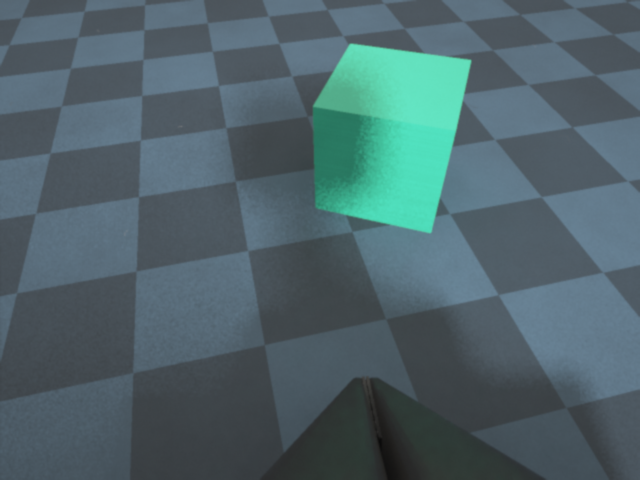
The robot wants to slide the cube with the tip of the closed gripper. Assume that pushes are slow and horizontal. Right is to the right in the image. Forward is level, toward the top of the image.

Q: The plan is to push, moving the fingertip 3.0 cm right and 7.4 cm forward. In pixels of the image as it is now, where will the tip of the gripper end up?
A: (439, 193)

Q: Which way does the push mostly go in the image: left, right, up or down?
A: up

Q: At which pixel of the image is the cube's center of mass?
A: (390, 137)

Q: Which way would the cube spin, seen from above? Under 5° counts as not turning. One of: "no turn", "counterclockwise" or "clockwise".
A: counterclockwise
